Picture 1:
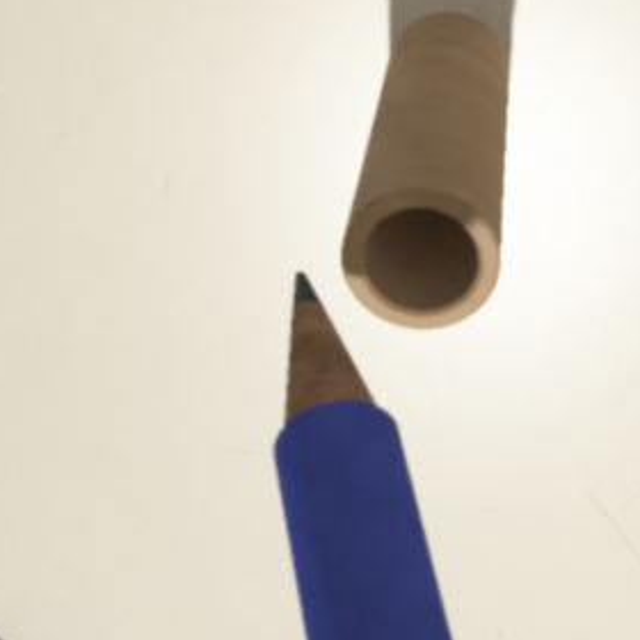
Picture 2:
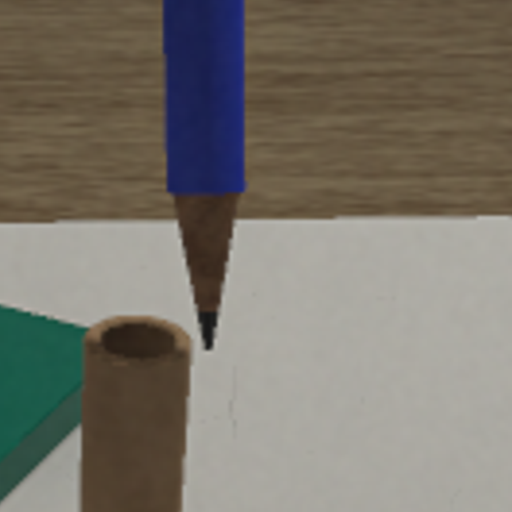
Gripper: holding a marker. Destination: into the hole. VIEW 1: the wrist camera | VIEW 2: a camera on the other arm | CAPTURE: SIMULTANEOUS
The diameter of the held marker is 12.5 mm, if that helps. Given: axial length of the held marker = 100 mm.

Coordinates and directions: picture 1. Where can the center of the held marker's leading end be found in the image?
(300, 275)
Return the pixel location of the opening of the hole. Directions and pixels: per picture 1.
(421, 262)
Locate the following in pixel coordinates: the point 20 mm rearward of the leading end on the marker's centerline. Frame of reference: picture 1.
(328, 405)
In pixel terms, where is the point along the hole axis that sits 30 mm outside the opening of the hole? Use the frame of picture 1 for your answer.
(399, 404)
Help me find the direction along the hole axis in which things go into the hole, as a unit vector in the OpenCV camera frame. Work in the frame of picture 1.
[-0.07, -0.47, 0.88]
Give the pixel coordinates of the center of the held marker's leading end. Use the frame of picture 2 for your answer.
(208, 349)
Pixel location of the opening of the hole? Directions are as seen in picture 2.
(138, 338)
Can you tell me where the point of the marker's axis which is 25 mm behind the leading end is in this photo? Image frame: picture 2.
(206, 193)
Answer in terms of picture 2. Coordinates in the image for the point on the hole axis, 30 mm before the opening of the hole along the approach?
(146, 169)
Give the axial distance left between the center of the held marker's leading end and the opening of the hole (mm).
2.1
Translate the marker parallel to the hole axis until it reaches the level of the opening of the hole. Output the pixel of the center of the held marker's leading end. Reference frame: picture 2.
(207, 360)
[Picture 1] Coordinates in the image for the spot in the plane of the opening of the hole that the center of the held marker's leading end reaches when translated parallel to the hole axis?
(303, 266)
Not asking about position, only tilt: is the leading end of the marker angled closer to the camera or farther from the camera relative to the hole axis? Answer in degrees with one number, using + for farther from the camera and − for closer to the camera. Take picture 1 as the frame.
-12
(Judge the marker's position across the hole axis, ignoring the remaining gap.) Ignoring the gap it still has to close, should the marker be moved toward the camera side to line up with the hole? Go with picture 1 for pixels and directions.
Yes
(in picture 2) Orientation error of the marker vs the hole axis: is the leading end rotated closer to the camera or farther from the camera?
closer
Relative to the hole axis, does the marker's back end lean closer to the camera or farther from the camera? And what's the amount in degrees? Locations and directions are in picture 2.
21 degrees farther
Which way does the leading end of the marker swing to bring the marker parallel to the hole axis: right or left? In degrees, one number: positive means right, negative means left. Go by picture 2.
-4
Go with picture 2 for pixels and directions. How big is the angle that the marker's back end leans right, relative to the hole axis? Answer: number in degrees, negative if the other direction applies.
-4
